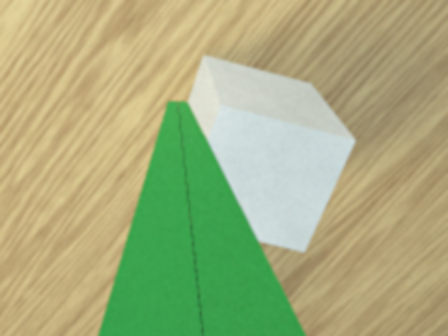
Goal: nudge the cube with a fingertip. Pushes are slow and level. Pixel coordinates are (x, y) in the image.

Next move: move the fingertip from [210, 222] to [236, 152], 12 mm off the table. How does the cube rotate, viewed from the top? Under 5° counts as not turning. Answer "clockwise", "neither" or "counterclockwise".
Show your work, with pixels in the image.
In the image, it goes mostly up.
The center of mass is at [250, 146]. Projected to the push's height, it's at [244, 132].
The push's line passes through the center of mass.
Pushing up, through the center of mass, slides it with almost no turn.
Answer: neither
